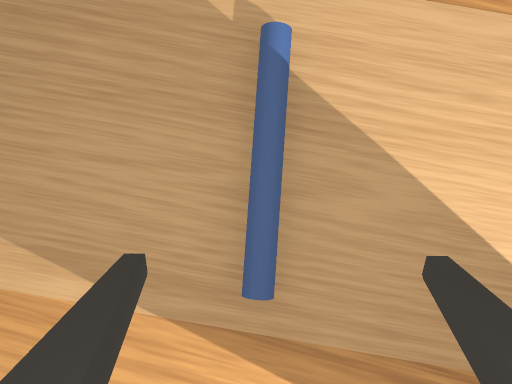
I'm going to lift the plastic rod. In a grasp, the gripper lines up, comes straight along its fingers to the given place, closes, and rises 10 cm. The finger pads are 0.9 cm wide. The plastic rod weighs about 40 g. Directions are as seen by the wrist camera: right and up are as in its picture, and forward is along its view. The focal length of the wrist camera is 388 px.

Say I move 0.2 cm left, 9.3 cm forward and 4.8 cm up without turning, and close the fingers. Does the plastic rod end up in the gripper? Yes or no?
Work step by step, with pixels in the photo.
Open fingertips: (190, 144) and (346, 145)
Their height above the table: 2.7 cm
Way in: clear.
Between the pads: nothing. They close 0.7 cm short of it.
Answer: No

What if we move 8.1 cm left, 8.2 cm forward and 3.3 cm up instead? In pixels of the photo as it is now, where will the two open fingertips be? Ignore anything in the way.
(35, 171) and (200, 173)

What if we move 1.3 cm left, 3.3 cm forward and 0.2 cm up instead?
(138, 241) and (355, 243)
